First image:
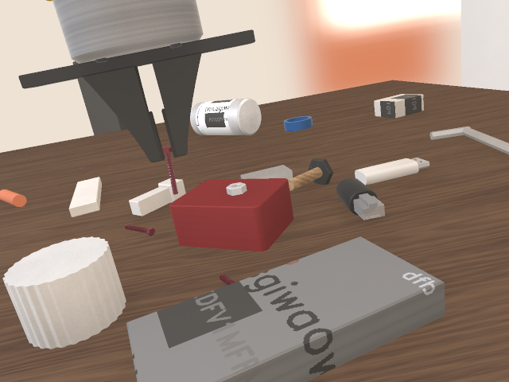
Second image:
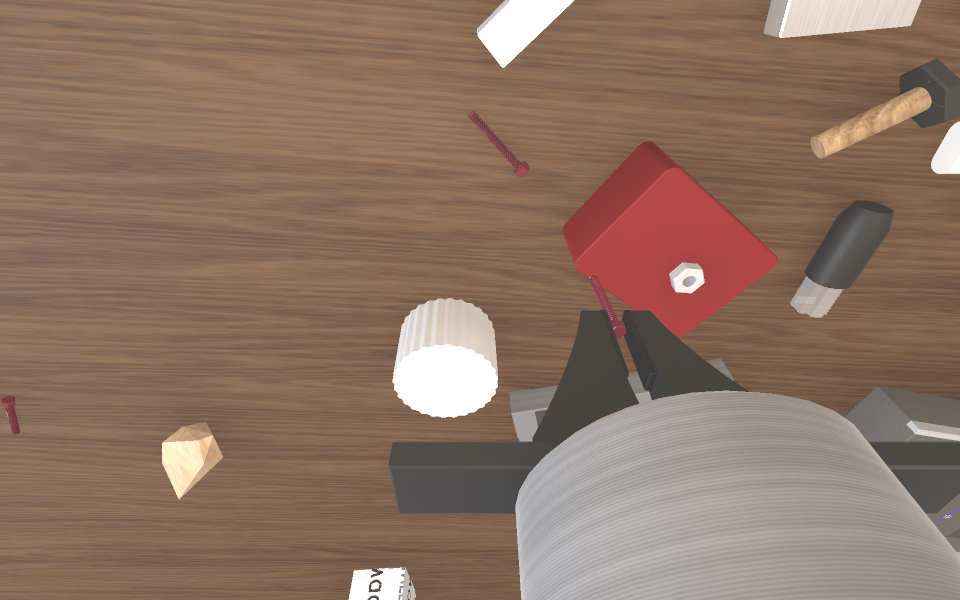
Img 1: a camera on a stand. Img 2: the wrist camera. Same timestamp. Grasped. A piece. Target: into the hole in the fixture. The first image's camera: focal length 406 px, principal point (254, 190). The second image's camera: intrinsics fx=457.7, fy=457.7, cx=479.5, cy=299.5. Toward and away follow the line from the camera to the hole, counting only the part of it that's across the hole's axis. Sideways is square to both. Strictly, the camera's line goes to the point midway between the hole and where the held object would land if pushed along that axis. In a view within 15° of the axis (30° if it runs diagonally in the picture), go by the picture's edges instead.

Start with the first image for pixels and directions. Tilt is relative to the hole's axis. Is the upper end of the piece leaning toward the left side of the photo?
No
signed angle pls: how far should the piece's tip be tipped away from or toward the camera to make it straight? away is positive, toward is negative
-2°
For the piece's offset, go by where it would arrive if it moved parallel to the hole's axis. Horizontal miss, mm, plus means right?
-33.1 mm
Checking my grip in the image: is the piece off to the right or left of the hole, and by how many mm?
Left, 33.1 mm
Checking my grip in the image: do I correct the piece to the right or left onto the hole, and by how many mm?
Right, 33.1 mm
